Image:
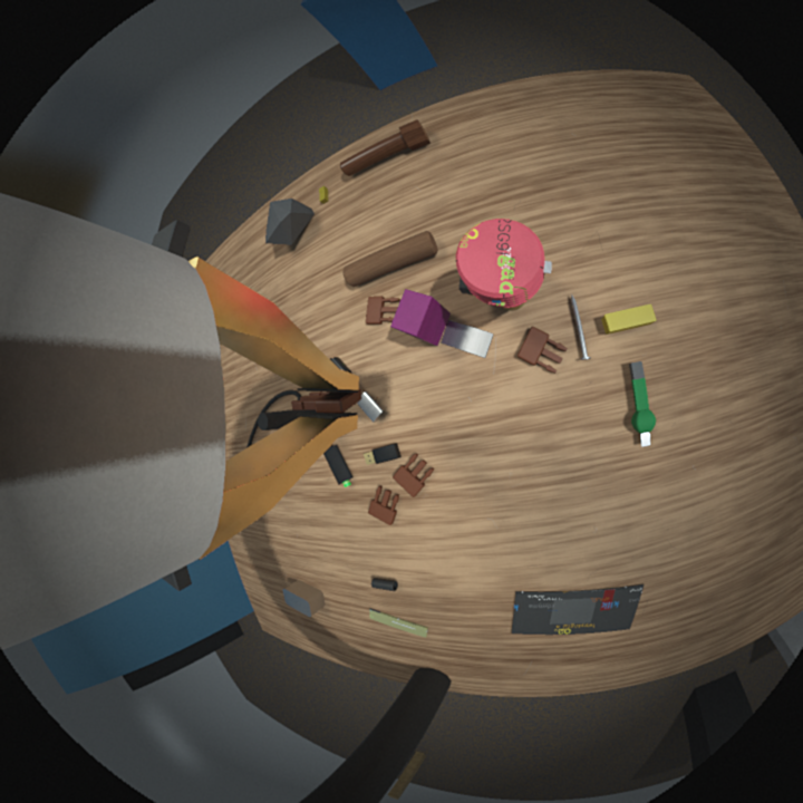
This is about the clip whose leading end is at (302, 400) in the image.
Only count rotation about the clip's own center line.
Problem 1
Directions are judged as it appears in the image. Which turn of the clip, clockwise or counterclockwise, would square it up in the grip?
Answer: clockwise

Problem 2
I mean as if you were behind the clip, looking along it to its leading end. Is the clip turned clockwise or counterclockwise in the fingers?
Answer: counterclockwise
